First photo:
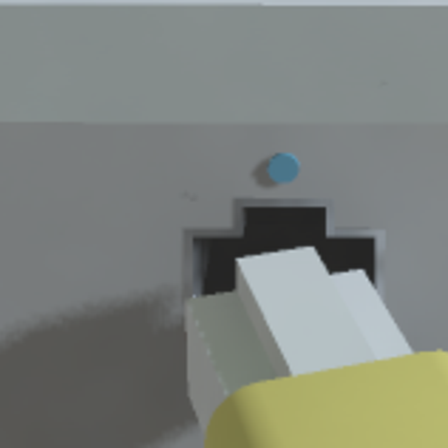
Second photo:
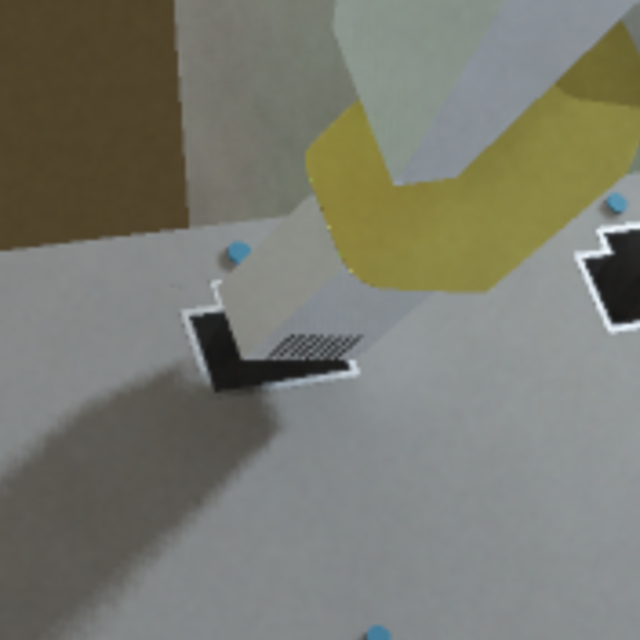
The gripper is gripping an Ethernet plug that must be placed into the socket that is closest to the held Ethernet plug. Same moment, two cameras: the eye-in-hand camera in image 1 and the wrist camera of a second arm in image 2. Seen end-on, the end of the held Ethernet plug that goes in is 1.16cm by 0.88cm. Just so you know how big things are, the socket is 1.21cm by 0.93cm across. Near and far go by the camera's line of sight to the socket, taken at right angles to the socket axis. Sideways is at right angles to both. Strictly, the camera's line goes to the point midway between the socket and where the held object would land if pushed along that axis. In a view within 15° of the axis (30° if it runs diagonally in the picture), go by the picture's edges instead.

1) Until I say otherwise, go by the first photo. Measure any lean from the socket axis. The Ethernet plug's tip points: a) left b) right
a
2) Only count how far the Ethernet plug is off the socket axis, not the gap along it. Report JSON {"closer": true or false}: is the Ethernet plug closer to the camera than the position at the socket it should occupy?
{"closer": false}
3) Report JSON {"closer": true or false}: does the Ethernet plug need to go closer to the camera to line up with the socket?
{"closer": true}
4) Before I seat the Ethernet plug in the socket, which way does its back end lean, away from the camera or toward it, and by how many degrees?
Toward the camera, by 2 degrees.
